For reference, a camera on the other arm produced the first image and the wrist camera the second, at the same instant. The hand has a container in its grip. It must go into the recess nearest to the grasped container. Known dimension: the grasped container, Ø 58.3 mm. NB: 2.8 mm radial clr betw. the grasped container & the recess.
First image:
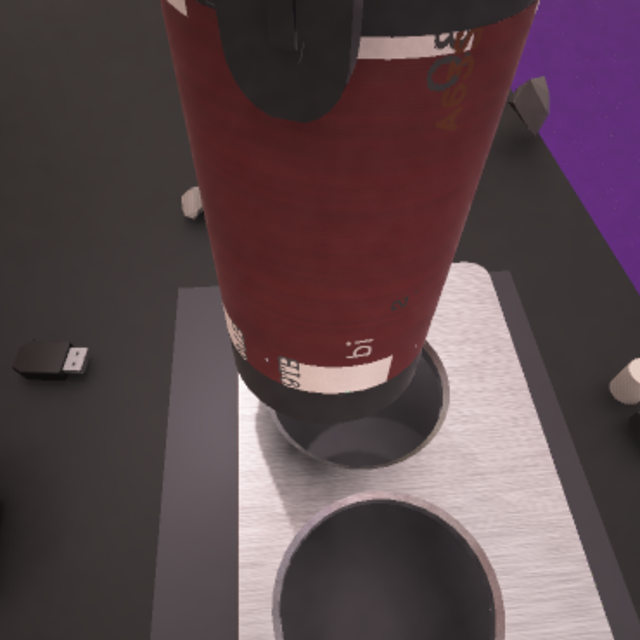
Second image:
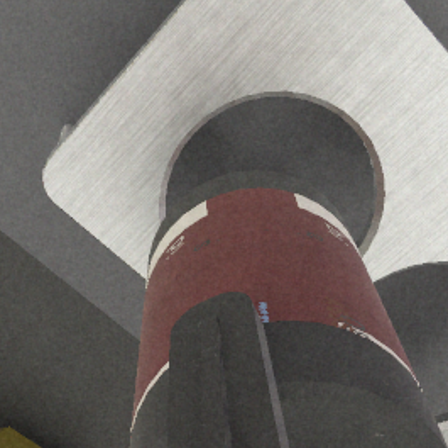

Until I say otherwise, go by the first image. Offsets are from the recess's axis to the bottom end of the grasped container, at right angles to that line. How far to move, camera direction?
2.7 mm away from the camera.
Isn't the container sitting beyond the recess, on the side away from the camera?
No
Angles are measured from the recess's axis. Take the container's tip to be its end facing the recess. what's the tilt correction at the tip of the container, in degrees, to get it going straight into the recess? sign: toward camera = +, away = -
-3°
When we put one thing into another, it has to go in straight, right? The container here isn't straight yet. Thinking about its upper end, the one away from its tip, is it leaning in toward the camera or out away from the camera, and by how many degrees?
Out away from the camera, 3 degrees.
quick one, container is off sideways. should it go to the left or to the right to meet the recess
to the right
